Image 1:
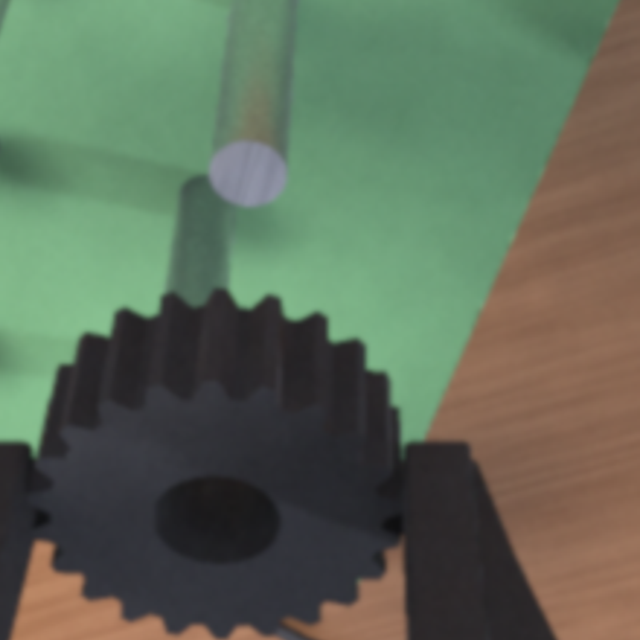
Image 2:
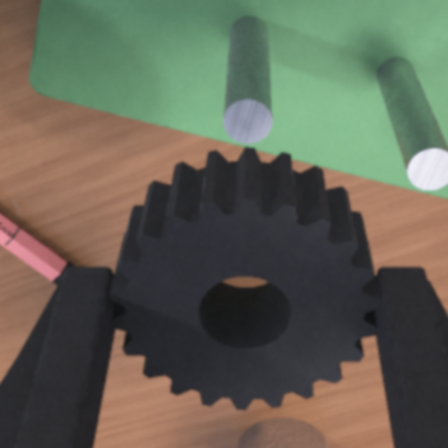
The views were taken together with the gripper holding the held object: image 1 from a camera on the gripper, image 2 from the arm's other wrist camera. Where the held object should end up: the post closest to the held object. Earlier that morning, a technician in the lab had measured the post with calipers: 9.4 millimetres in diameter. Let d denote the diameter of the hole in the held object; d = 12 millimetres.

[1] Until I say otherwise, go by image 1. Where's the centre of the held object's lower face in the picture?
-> (225, 426)
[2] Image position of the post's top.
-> (248, 174)
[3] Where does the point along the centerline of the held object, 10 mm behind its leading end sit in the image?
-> (218, 498)
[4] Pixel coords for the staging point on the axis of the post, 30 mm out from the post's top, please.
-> (233, 333)
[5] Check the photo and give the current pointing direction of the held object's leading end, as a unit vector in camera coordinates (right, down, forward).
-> [0.00, -0.66, 0.75]
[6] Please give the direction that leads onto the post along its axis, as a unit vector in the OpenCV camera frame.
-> [0.00, -0.66, 0.75]
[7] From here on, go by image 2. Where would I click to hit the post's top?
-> (247, 121)
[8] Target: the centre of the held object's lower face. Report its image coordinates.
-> (246, 254)
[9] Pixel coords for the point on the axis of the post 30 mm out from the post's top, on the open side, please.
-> (246, 207)
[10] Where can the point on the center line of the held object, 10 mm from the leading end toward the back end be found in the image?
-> (245, 299)
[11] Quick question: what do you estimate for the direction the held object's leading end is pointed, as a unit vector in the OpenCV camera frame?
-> [0.00, -0.50, 0.87]
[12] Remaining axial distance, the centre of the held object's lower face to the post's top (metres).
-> 0.0435 m
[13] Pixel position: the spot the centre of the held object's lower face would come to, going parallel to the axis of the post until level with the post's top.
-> (248, 118)
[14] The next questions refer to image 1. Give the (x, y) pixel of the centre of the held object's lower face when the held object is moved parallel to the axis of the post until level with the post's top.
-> (248, 179)
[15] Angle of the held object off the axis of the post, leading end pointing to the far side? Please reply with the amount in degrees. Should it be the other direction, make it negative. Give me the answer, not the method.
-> 0.0
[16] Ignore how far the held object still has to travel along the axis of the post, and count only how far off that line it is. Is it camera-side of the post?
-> No.
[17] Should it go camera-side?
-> Yes.
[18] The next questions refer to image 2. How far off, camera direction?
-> 0.7 mm too close to the camera.
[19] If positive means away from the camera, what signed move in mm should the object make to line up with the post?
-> +0.7 mm
